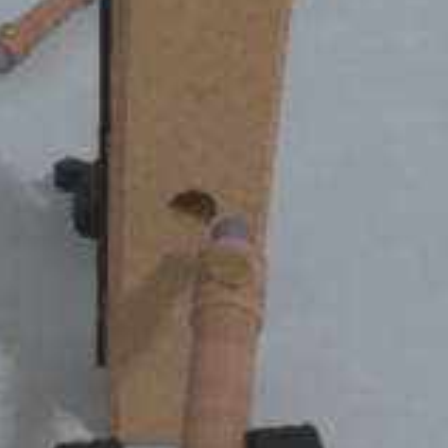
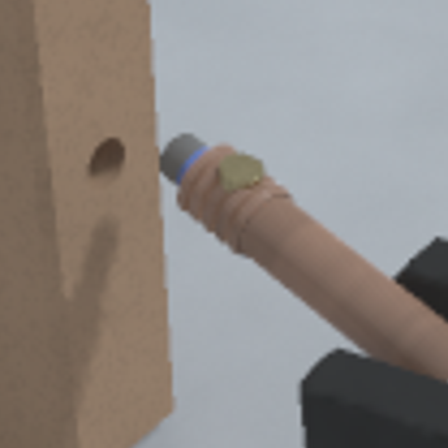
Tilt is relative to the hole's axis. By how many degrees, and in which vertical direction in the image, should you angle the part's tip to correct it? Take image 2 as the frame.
13° down

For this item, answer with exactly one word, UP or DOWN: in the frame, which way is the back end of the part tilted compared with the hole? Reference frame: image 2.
DOWN

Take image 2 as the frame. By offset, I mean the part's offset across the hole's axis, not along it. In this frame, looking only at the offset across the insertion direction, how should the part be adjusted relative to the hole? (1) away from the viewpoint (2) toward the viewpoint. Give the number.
2

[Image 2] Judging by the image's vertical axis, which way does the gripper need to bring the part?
Down

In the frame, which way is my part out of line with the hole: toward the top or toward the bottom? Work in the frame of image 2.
top
